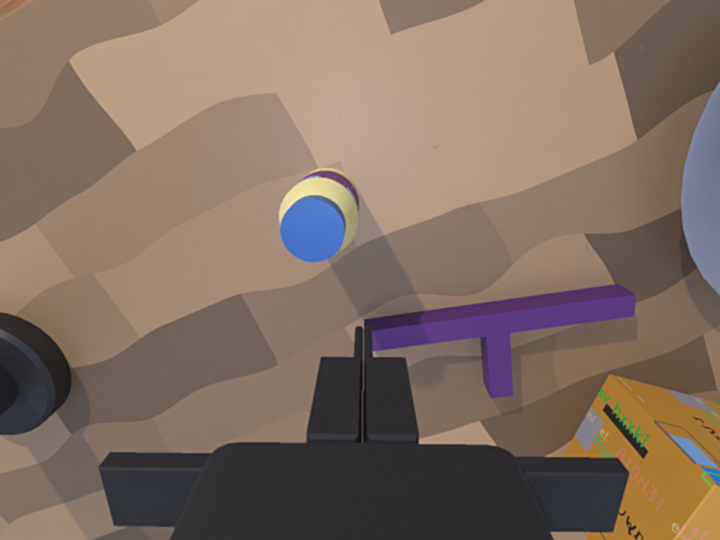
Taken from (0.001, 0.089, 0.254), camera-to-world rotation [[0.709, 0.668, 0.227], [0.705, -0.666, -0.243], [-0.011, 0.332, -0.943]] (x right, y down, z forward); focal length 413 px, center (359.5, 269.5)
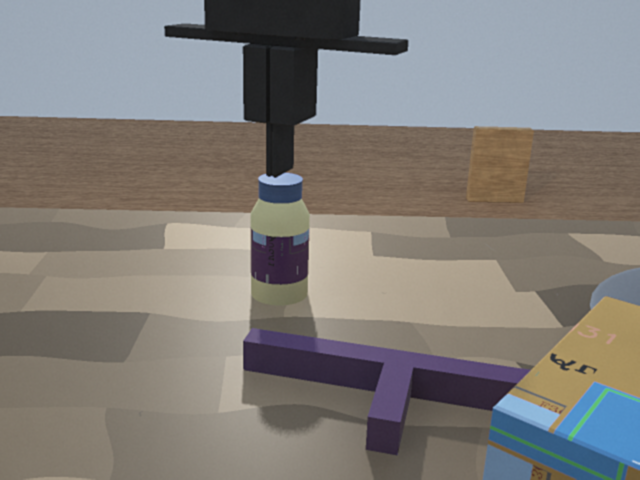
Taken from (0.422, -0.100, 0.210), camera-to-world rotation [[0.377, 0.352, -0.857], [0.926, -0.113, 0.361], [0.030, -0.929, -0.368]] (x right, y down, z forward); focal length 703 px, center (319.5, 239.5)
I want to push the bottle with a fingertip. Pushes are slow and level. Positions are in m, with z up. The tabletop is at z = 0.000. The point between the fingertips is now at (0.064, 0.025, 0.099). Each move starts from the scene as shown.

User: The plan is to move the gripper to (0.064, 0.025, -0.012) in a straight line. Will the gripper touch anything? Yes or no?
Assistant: Yes

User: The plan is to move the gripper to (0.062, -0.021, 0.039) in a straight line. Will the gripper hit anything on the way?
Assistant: No.

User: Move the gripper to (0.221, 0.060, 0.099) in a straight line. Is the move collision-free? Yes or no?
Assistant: Yes

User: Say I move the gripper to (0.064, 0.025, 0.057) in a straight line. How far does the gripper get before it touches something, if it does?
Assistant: All the way
